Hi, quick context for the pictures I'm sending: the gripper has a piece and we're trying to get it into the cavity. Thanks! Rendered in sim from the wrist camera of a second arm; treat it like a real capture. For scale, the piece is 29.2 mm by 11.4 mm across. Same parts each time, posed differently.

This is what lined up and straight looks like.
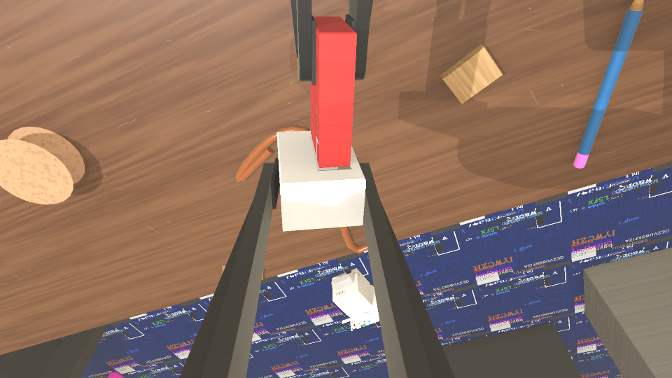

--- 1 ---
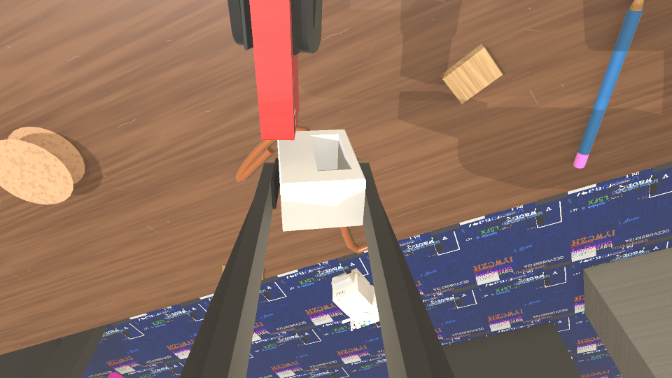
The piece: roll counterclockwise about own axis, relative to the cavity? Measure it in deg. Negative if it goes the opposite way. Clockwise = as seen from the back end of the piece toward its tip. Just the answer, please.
-7
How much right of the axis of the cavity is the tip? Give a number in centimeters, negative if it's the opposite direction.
-1.79
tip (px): [282, 123]
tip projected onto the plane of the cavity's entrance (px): [283, 148]
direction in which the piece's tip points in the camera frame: [-0.02, 0.84, 0.54]
